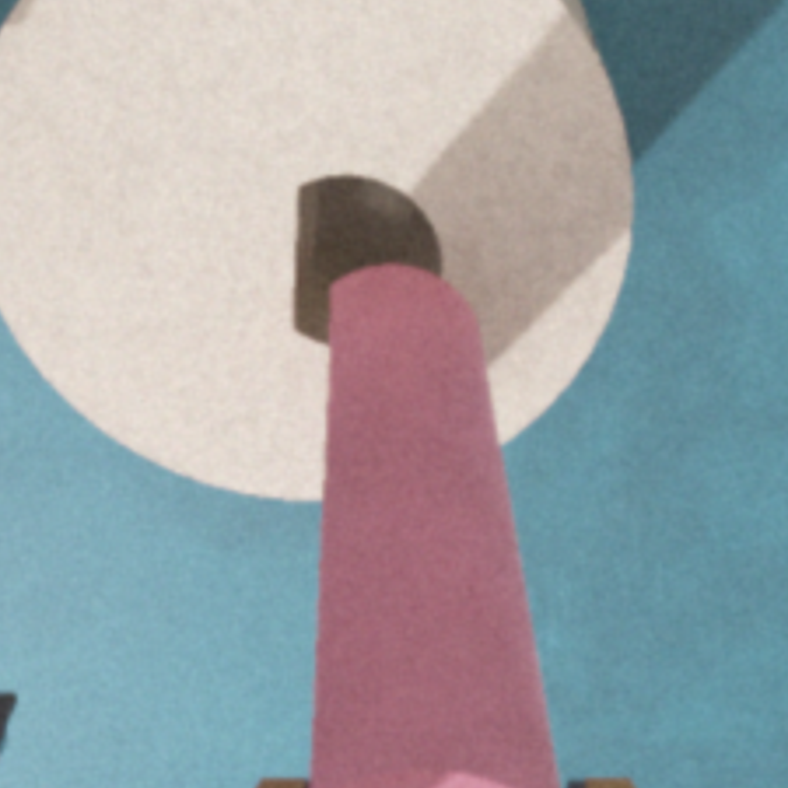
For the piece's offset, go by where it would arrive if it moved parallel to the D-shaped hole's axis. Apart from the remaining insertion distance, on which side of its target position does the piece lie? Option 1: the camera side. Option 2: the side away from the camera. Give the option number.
2

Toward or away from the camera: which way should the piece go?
Toward the camera

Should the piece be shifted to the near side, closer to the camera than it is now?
Yes

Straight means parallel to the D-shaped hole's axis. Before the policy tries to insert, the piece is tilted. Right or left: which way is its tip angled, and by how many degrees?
Left, 4 degrees

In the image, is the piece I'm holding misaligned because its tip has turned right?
No

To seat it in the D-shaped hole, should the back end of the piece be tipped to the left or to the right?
left

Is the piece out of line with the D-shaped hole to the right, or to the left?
right

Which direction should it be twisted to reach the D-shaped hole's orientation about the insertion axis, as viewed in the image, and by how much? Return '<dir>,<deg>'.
clockwise,8

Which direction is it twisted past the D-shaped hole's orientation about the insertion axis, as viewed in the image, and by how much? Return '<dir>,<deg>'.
counterclockwise,8
